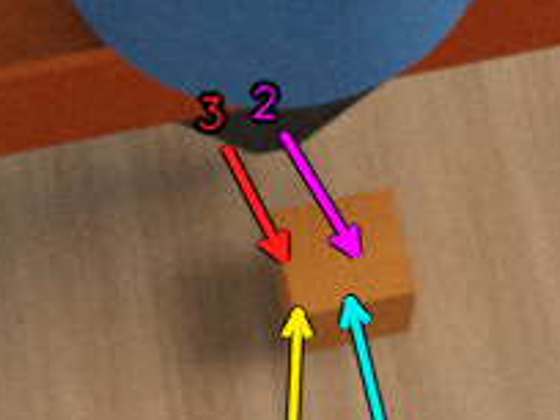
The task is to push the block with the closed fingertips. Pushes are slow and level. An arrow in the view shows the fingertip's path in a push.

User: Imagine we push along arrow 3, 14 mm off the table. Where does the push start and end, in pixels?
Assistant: From (226, 148) to (283, 257)

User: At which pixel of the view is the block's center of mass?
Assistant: (341, 272)

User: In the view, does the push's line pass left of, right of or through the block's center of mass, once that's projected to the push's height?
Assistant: Left of it

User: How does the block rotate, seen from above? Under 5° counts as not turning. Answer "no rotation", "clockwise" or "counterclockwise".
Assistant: counterclockwise
